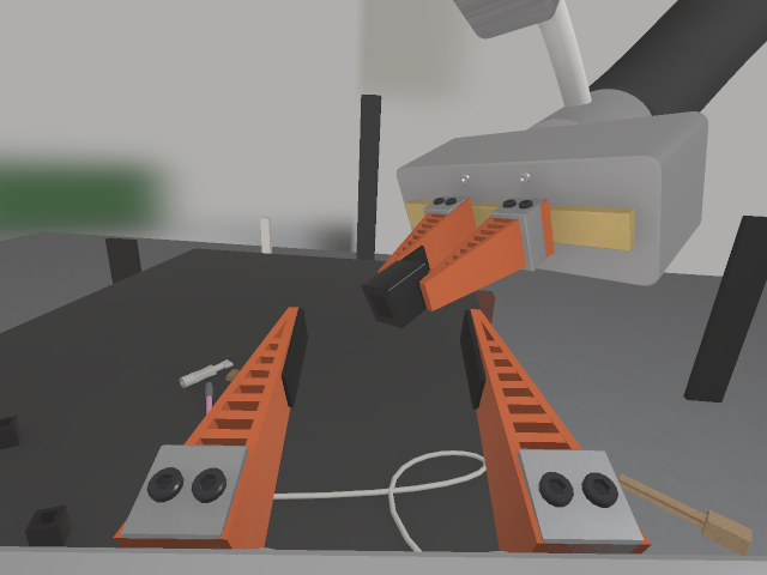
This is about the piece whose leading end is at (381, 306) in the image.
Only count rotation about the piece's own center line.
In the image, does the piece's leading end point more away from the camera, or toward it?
Toward
